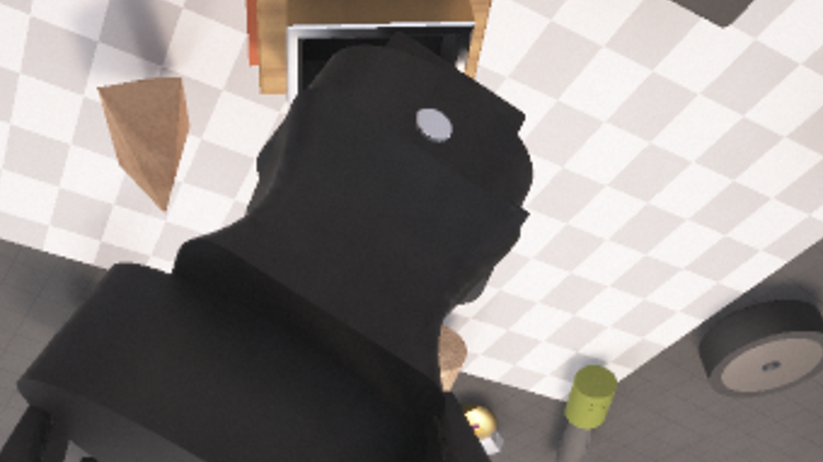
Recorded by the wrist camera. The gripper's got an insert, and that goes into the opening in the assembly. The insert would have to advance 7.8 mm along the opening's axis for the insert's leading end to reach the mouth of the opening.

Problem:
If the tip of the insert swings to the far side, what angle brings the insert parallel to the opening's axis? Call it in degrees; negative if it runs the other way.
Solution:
-8.5
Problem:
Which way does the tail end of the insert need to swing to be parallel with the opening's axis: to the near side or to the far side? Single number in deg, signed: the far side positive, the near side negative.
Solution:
8.5
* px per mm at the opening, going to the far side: 4.6
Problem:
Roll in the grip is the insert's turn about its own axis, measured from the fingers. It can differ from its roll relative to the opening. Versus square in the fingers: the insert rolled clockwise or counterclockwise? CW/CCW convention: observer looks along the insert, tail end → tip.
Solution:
clockwise
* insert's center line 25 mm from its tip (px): (402,171)
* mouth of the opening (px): (376,67)
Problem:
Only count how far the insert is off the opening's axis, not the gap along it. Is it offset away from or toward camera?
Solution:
Away
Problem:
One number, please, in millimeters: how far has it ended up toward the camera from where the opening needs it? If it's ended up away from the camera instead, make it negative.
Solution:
-4.3 mm
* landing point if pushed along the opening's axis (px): (443,69)
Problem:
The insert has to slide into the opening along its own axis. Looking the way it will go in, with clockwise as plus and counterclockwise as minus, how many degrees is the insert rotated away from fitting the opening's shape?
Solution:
+20.5°
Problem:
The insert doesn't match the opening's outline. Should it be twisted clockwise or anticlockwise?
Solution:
anticlockwise
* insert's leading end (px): (448,93)
